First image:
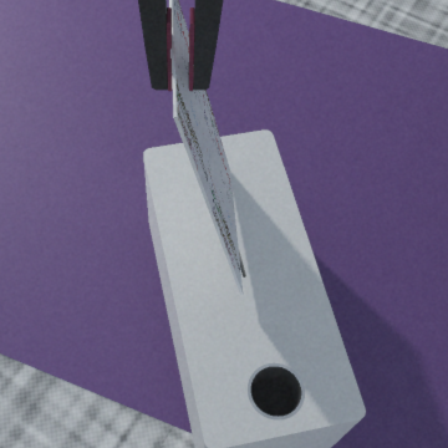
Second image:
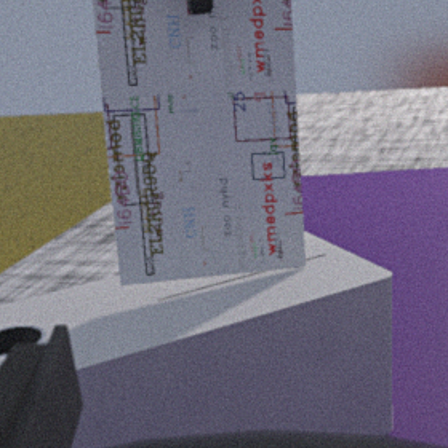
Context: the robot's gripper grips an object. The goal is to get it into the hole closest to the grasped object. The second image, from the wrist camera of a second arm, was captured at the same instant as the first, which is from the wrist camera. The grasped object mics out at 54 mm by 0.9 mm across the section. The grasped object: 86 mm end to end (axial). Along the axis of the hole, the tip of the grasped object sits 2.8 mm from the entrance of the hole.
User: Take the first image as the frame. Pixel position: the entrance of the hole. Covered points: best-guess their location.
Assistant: (226, 211)

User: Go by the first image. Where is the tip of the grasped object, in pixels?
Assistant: (235, 229)

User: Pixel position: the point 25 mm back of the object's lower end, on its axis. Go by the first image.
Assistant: (221, 186)

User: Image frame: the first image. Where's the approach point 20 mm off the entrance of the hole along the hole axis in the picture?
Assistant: (230, 180)

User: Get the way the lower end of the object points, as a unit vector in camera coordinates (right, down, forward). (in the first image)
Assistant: [0.25, 0.54, 0.81]

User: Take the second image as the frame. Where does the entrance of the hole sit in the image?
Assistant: (245, 276)

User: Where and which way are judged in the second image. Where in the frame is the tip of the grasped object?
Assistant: (215, 276)

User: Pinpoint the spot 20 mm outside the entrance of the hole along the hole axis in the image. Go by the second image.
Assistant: (239, 209)

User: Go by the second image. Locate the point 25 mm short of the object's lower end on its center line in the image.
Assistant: (209, 186)

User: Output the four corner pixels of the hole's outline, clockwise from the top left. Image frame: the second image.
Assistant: (160, 298), (321, 254), (323, 255), (161, 300)

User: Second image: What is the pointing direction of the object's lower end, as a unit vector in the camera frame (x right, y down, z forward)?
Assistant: [0.07, 0.98, 0.17]

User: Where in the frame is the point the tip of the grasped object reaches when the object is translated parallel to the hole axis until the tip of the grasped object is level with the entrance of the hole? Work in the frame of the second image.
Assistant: (216, 285)

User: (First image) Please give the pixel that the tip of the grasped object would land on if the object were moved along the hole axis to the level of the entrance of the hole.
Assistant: (234, 232)

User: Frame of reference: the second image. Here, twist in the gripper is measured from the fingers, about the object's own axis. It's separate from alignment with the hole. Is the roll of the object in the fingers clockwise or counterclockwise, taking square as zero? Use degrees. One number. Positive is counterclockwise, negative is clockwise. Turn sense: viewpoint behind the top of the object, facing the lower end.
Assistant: +2

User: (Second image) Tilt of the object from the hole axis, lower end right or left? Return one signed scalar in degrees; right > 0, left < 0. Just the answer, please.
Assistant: -2

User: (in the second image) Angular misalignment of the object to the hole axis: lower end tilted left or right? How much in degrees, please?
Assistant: 2° left

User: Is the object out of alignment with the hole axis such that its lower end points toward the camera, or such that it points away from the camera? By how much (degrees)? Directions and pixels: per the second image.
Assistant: 15° toward

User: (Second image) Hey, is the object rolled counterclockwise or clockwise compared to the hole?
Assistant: clockwise

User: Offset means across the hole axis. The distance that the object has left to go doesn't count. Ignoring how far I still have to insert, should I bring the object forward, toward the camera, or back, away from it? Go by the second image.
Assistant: I should bring it back.

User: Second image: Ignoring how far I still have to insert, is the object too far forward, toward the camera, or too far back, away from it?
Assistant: It's too far forward.
